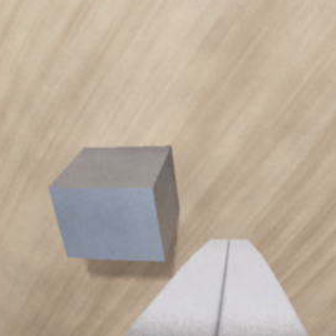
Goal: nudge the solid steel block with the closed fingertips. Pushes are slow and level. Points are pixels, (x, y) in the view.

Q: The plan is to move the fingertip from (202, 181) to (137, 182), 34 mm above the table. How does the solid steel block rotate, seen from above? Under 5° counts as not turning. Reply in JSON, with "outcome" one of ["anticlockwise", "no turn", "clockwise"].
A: {"outcome": "anticlockwise"}
